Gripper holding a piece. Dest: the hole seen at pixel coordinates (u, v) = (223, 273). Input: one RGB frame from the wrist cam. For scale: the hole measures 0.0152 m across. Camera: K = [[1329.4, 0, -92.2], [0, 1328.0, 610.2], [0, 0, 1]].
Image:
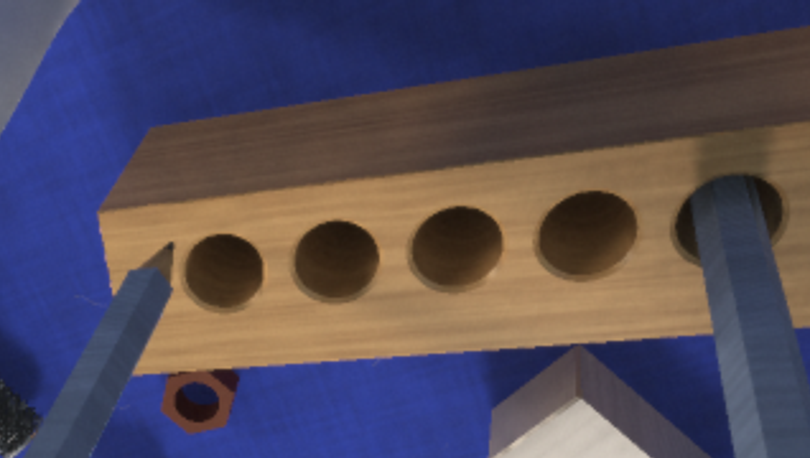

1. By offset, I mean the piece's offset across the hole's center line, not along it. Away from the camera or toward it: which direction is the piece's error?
Toward the camera.

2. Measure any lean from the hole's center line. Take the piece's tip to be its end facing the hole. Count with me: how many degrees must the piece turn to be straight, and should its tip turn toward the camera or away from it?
2 degrees, away from the camera.

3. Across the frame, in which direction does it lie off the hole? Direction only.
left

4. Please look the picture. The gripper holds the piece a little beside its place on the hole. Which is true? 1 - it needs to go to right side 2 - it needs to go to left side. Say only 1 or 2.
1

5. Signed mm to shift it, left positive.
-11.2 mm
